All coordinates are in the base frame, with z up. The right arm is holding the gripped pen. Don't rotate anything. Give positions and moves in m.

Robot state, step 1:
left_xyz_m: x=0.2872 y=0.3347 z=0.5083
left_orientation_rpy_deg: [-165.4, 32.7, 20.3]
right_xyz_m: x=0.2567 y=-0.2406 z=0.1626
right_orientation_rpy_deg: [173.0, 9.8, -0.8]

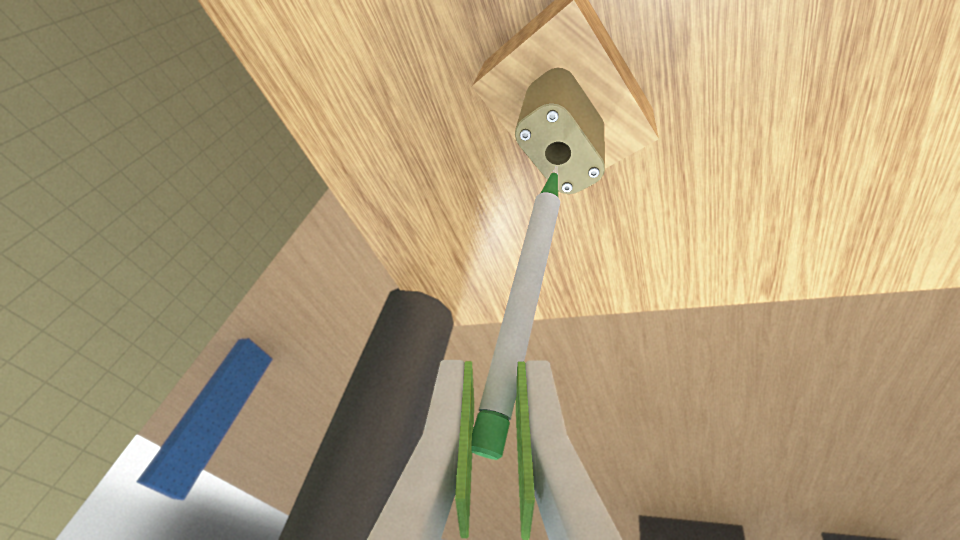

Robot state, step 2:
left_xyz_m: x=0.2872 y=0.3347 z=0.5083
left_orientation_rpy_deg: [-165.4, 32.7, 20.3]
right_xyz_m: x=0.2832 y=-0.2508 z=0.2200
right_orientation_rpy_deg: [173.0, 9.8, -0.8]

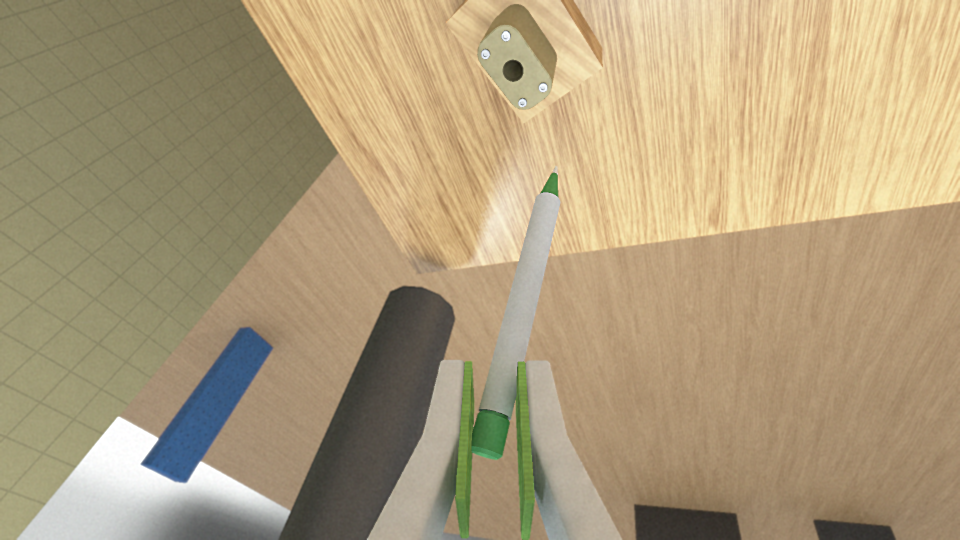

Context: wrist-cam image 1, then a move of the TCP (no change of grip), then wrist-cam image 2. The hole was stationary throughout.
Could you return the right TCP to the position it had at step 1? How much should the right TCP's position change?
x=-0.0265 y=0.0102 z=-0.0574

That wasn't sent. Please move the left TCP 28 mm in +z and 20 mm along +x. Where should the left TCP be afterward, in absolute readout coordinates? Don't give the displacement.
x=0.3072 y=0.3347 z=0.5363
